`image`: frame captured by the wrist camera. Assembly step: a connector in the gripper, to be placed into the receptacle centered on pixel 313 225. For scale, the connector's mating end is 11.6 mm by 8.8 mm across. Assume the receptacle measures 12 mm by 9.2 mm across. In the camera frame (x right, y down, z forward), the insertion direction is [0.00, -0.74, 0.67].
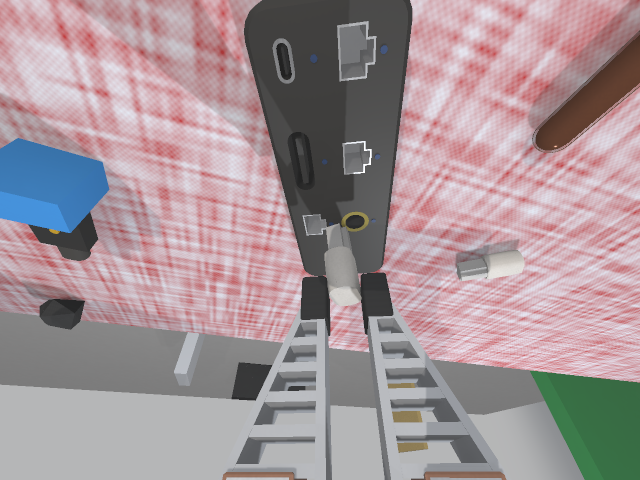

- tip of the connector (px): [336, 232]
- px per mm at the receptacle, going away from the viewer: 1.5
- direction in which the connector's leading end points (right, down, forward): [-0.07, -0.76, 0.65]
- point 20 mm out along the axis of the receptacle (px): [312, 258]
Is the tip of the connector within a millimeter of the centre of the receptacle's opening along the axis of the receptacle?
yes
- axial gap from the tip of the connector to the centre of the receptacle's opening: 0.6 mm
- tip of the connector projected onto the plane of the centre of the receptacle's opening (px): [336, 231]
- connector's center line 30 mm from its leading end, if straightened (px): [339, 286]
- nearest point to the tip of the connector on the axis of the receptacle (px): [313, 226]
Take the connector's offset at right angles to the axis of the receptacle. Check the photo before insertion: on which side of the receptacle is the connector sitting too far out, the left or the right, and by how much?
The right, 10.9 mm
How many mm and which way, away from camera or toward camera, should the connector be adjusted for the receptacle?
4.8 mm toward the camera.
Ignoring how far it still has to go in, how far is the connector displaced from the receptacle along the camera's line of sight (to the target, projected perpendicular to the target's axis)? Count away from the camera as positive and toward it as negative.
+4.8 mm
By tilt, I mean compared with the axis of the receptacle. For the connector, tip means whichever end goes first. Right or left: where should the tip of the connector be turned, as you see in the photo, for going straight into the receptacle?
right
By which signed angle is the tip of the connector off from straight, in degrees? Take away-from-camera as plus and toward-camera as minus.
-2°
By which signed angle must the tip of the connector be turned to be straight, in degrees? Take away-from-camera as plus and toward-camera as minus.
+2°
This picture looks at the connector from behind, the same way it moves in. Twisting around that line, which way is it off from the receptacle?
Counterclockwise.
